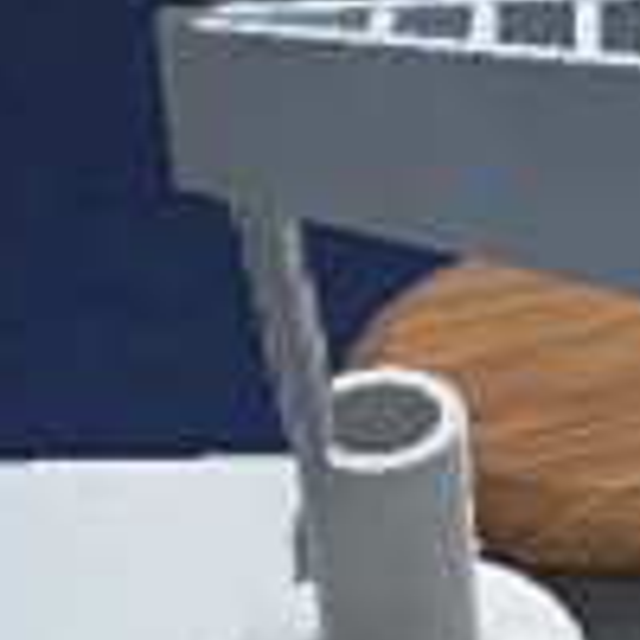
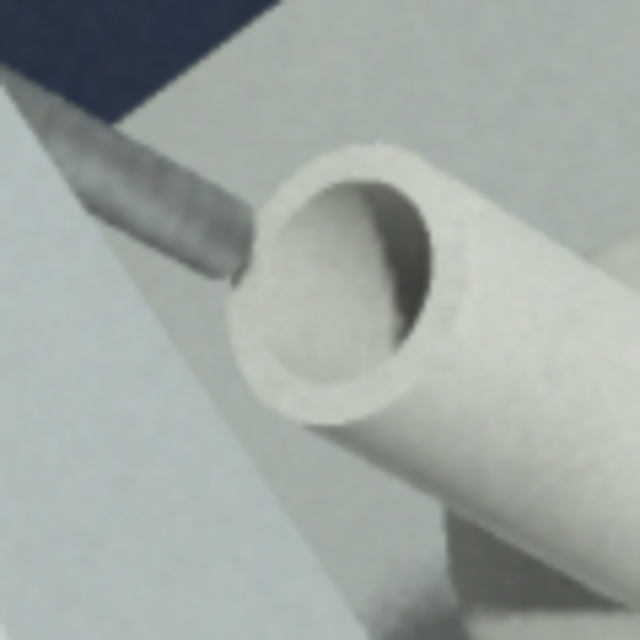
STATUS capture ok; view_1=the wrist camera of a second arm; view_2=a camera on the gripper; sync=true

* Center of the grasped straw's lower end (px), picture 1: (316, 434)
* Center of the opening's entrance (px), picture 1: (377, 417)
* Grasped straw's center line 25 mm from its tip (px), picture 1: (269, 235)
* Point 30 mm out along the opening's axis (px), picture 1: (348, 167)
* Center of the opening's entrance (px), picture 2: (341, 279)
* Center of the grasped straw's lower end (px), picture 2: (225, 239)
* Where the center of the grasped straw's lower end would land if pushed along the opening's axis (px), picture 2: (249, 253)
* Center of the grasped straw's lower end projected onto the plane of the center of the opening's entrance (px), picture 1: (318, 452)
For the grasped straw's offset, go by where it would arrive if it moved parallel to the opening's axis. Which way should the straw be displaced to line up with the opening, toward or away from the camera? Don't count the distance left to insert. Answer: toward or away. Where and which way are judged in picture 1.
away
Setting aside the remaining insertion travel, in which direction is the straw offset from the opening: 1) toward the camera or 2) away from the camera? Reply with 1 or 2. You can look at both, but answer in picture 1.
1
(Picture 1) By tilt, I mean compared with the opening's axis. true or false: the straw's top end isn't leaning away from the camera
true
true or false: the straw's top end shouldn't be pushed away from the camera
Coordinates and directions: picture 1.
false
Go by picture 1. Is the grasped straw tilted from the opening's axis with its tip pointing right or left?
Right
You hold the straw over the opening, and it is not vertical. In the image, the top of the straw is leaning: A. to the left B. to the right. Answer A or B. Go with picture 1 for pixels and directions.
A
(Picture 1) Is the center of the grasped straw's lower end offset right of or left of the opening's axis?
Left
